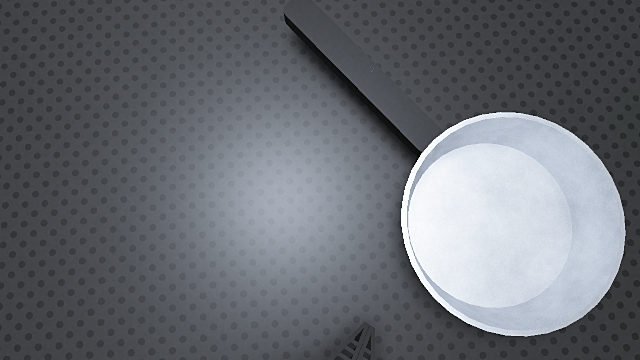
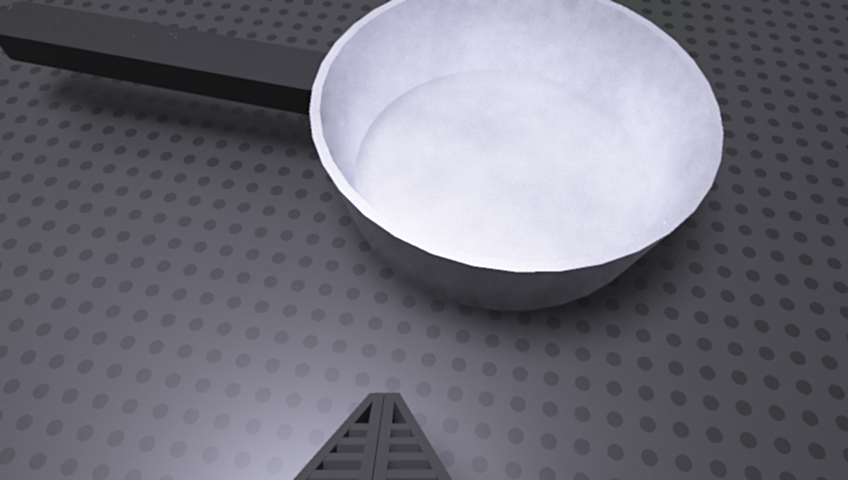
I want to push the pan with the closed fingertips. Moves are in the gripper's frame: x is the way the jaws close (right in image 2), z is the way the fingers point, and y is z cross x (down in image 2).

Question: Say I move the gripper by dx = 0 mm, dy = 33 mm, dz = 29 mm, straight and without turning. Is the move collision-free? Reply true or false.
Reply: false

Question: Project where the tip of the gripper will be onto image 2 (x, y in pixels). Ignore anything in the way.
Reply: (391, 451)

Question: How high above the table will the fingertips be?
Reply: -10 mm

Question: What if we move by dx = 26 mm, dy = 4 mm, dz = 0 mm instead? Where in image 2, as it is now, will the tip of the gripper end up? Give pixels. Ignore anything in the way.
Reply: (479, 423)

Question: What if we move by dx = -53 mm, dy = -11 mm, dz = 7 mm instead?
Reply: (195, 365)
